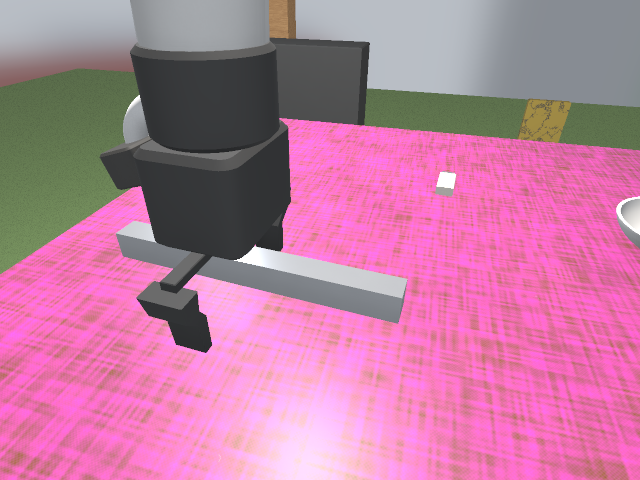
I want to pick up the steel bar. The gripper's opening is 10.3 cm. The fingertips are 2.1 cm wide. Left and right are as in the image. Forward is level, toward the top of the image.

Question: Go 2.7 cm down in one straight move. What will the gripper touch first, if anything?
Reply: The table
